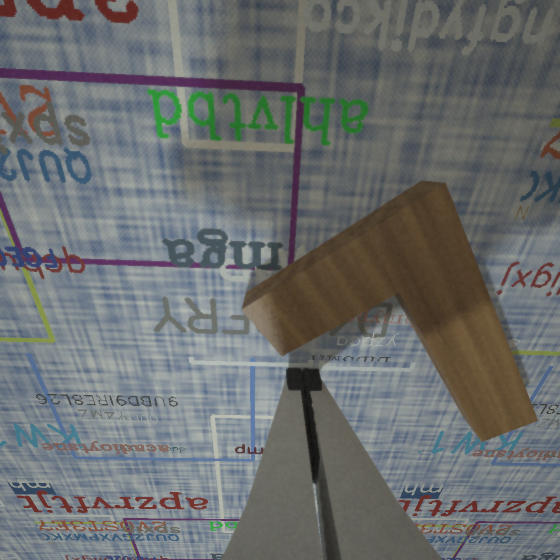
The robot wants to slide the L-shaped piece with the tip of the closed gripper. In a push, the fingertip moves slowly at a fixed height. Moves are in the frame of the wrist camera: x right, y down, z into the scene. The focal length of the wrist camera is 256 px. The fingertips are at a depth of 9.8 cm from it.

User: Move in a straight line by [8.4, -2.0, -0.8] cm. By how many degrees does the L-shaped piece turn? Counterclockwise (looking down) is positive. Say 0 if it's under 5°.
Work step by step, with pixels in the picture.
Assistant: The push goes from [301, 379] to [544, 332].
In the picture, it goes mostly right.
The center of mass is at [418, 322].
The push's line passes below the center of mass.
Pushing right, below the center of mass, turns it counterclockwise.
Answer: 35
